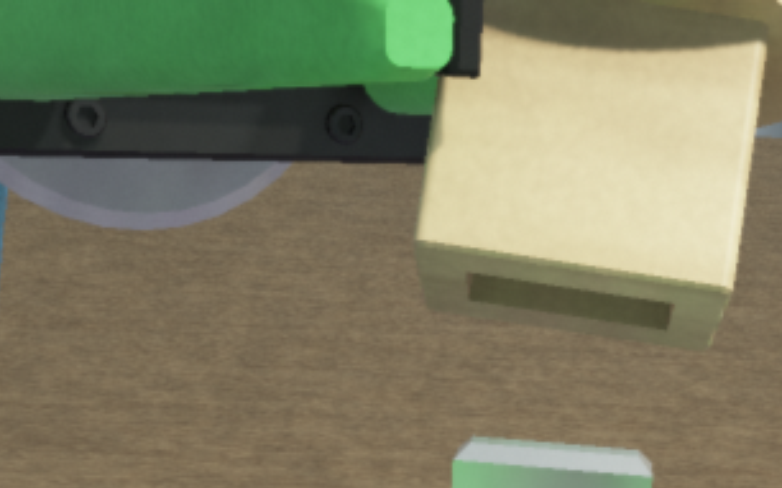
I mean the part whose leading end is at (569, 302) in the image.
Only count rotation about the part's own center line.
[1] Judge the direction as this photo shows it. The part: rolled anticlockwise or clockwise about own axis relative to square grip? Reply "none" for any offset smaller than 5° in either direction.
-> Anticlockwise
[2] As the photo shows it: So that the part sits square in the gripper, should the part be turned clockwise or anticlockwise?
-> Clockwise
